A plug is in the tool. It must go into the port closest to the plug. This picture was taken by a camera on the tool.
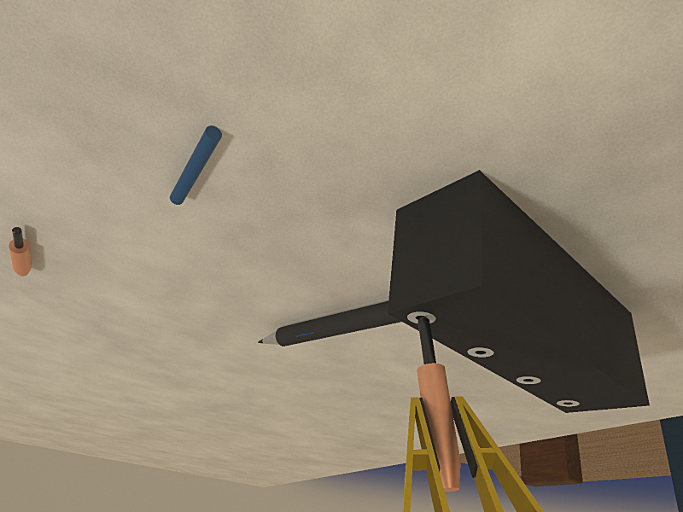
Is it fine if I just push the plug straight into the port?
No. Swing the plug's rear end 10 degrees left and 5 degrees away from the camera, pivoting on its tip. Move the plug 1 mm left and 3 mm away from the camera. Then push it straight in.
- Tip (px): (423, 319)
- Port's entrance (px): (421, 317)
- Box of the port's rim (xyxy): [415, 315, 427, 320]
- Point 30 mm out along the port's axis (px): (417, 405)
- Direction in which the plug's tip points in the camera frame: [-0.03, -0.80, 0.60]
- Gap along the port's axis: 2 mm
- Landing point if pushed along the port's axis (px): (423, 314)
